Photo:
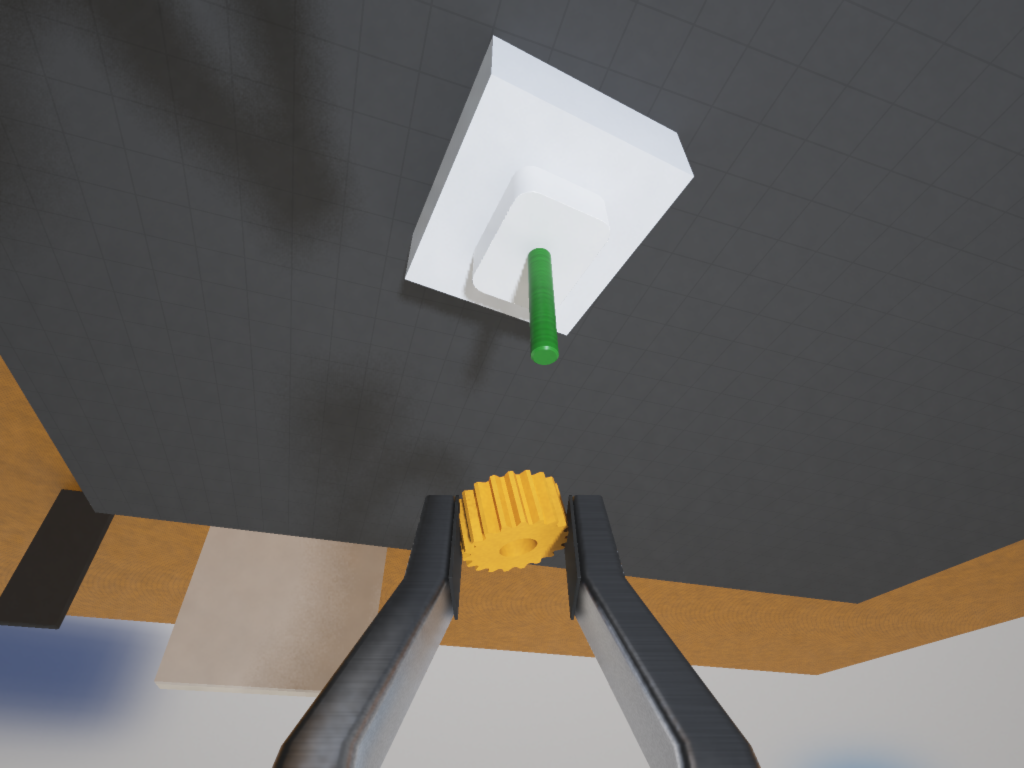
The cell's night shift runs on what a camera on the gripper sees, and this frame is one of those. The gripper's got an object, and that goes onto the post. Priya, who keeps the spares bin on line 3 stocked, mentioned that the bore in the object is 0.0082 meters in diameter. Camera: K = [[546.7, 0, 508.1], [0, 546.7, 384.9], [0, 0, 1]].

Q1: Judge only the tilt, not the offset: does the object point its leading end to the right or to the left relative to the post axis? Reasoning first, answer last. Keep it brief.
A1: Leading end at [506, 499]
10 mm back along its center line: [516, 540]
If it were straight, that would be at [506, 542]
The difference has a component of 10.4 px to the right
At about 4.74 px/mm, that's 10.4 / 4.74 = 2.2 mm
Its tail end leans asin(2.2 / 10) = 13° that way, so its leading end points to the left
Answer: Left
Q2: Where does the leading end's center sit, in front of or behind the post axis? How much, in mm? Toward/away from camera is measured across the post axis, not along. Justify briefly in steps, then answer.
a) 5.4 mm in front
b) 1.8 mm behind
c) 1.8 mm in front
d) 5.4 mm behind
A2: Leading end at [506, 499], post at [544, 357]
Gap along the axis ≈ 46.7 mm
Pushed straight on, it lands at [506, 345]
Its miss has a component of 13.0 px toward the viewer
Scale that way ≈ 2.42 px/mm
Offset = 13.0 / 2.42 = 5.4 mm
Answer: a
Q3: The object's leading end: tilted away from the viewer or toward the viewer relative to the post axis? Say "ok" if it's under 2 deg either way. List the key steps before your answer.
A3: If it were straight, the object would be seen about 63° from end-on
It's seen about 63° from end-on
Its tail end leans 63 - 63 = 0°
Answer: ok
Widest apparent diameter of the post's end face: 23 px
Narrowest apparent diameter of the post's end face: 16 px
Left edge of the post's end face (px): [533, 357]
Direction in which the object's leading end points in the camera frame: [-0.22, -0.75, 0.63]
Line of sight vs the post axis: 48 deg
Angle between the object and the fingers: 15 deg
